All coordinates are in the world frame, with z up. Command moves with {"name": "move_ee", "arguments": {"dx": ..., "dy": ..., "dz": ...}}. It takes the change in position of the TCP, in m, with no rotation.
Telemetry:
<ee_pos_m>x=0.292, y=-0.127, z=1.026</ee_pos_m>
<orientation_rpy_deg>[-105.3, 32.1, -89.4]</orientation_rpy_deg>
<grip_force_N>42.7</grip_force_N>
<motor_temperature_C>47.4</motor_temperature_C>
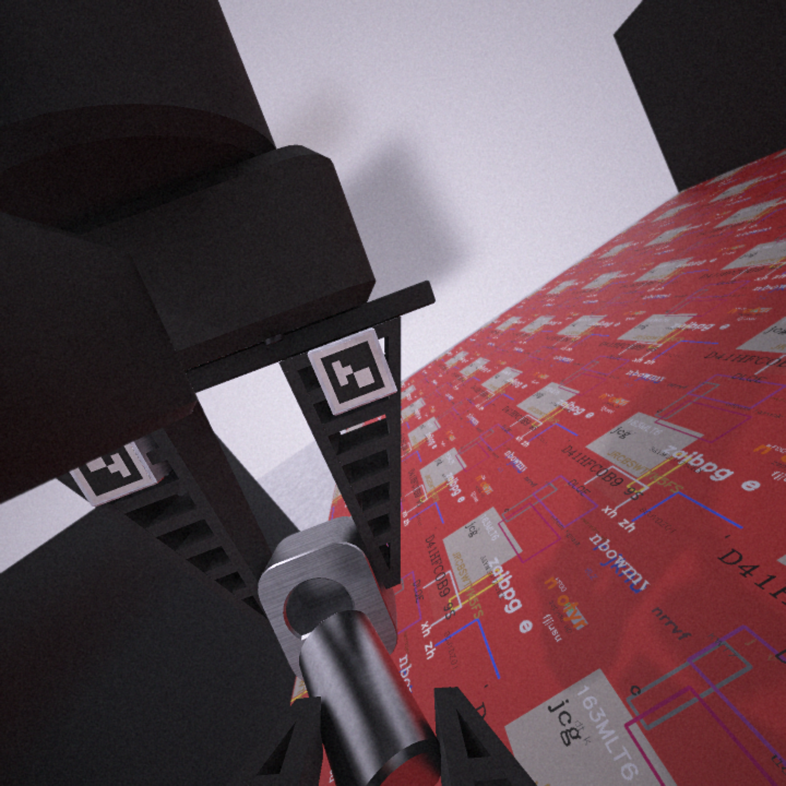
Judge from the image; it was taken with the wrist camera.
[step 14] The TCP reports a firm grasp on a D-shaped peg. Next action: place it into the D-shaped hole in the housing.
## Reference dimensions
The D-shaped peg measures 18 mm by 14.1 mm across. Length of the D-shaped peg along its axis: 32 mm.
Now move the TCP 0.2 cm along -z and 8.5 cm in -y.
{"name": "move_ee", "arguments": {"dx": 0.000, "dy": -0.085, "dz": -0.002}}
